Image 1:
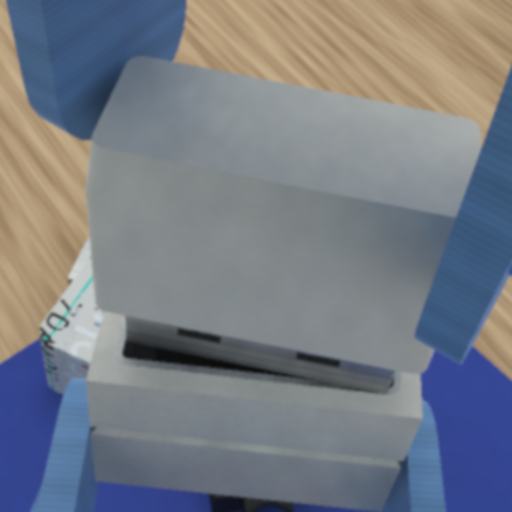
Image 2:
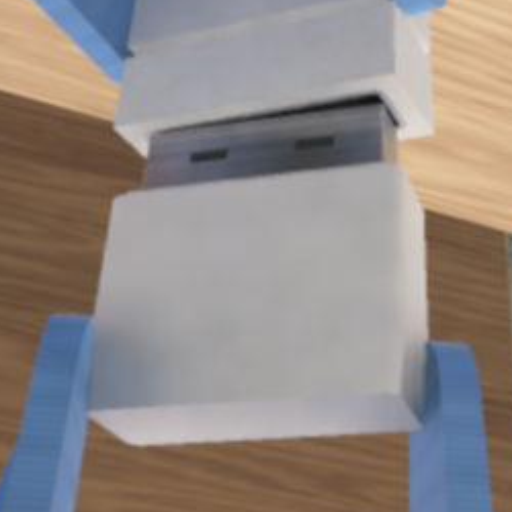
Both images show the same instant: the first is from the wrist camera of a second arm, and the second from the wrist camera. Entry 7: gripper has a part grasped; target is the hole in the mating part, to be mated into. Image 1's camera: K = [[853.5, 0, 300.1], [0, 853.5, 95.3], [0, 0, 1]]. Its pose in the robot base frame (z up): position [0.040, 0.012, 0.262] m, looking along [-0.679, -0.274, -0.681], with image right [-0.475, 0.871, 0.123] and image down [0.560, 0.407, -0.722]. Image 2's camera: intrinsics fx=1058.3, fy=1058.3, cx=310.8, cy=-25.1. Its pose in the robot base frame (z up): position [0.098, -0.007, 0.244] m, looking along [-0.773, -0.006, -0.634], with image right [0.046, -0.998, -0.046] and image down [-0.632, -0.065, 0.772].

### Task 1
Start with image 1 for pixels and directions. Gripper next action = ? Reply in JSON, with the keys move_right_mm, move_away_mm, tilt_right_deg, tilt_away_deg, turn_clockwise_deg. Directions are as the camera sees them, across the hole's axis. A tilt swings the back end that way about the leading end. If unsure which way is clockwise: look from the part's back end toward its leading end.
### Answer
{"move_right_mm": 0.0, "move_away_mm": -0.1, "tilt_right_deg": 0, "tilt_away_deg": 1, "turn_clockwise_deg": -6}
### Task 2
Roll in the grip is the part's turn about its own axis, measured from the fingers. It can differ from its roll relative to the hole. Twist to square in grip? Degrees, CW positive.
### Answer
+23°
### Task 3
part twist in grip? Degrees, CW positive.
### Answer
-23°
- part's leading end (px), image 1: [261, 339]
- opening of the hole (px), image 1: [261, 341]
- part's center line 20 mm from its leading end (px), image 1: [280, 217]
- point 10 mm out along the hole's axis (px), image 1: [270, 284]
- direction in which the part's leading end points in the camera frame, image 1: [-0.11, 0.73, 0.68]
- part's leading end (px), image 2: [272, 133]
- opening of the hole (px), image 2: [272, 131]
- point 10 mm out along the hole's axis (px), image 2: [267, 214]
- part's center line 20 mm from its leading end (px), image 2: [261, 309]
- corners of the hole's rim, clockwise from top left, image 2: [147, 135], [378, 92], [401, 126], [179, 165]
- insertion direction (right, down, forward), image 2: [0.04, -0.78, 0.62]
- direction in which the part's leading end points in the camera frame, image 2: [0.04, -0.77, 0.63]
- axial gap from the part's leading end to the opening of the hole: 0 mm
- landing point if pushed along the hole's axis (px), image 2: [273, 131]
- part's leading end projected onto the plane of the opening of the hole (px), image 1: [261, 340]
